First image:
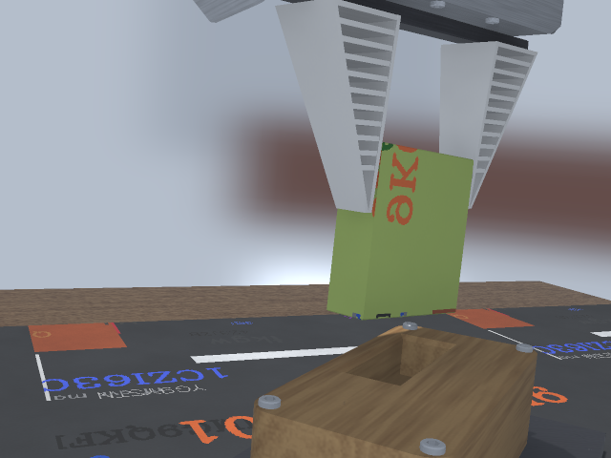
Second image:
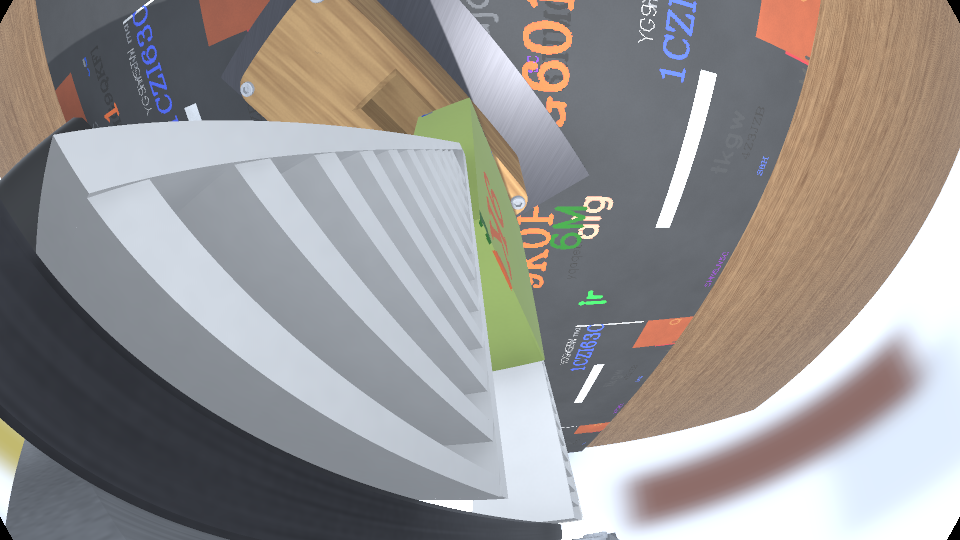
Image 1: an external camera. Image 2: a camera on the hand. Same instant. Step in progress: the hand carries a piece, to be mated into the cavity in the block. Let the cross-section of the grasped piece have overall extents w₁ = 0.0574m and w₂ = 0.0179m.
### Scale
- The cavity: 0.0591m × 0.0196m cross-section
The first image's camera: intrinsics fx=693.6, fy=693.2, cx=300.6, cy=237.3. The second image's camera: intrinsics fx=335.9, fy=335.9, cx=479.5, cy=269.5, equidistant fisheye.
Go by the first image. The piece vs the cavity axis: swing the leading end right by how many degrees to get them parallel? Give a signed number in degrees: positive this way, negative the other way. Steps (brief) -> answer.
Leading end at (394, 311)
50 mm back along its center line: (408, 183)
If it were straight, that would be at (406, 183)
The difference has a component of 2.8 px right
At about 2.65 px/mm, that's 2.8 / 2.65 = 1.1 mm
Its tail end leans asin(1.1 / 50) = 1° that way, so its leading end points left
=> 1

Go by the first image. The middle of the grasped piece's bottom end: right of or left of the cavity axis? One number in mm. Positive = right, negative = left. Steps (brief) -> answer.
Leading end at (394, 311), cavity at (400, 356)
Gap along the axis ≈ 12.2 mm
Pushed straight in, it lands at (391, 342)
Its miss has a component of 10.2 px left
Scale that way ≈ 2.68 px/mm
Offset = 10.2 / 2.68 = 3.8 mm
=> -3.8

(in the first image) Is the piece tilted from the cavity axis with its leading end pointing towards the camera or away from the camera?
towards

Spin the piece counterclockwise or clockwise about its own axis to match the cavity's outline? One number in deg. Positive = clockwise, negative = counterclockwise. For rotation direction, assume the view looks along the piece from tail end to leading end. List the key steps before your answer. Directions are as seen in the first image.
Across its leading end, its midline runs from (377, 307) to (411, 316)
Matched to the cavity, that would run from (373, 308) to (415, 315)
So it's rolled about 18° clockwise
=> -18

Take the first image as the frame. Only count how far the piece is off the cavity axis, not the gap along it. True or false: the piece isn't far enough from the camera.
False
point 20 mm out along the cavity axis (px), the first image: (405, 302)
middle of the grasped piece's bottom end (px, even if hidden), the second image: (474, 174)
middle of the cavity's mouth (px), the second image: (429, 146)
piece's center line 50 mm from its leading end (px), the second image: (482, 279)
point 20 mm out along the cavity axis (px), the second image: (423, 170)
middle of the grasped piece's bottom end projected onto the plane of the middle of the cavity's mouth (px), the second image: (474, 159)
